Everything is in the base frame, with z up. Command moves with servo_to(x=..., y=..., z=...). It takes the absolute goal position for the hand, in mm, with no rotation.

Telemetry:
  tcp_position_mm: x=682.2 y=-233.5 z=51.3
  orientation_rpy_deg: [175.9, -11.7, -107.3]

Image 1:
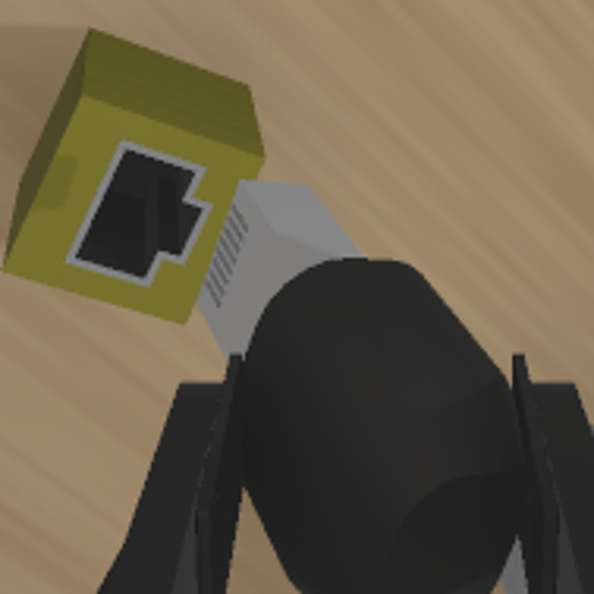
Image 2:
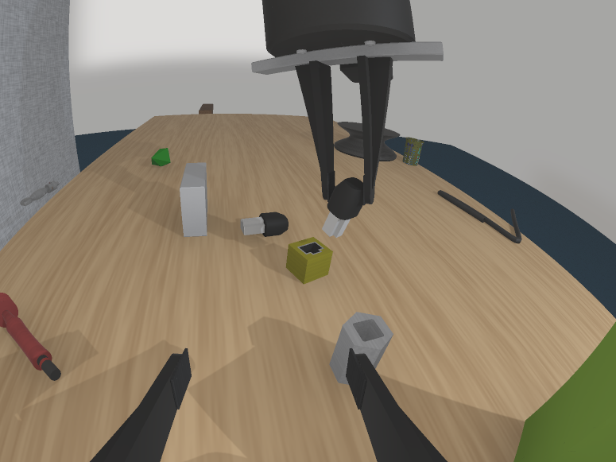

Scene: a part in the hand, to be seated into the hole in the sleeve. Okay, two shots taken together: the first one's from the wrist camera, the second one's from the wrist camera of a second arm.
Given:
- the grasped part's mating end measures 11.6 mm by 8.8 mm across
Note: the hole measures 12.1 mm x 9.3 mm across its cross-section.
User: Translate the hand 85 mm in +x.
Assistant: servo_to(x=767.2, y=-233.5, z=51.3)
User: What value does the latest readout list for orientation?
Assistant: [175.9, -11.7, -107.3]
